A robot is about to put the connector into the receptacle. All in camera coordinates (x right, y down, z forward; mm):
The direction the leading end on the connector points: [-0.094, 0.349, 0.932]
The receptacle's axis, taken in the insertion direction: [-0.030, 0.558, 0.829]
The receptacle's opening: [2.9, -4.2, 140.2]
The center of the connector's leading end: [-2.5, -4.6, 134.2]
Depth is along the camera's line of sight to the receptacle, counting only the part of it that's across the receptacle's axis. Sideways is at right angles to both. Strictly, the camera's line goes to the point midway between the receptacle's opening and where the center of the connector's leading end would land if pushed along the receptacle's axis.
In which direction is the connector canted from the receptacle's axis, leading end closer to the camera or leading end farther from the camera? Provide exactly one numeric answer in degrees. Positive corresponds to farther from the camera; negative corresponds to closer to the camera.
13
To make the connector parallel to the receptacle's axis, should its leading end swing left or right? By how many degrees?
right, 4°
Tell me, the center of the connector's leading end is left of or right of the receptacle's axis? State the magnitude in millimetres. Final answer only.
left, 5.3 mm
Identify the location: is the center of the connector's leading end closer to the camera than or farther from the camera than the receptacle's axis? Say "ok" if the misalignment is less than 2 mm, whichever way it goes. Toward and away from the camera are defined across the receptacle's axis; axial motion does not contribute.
closer
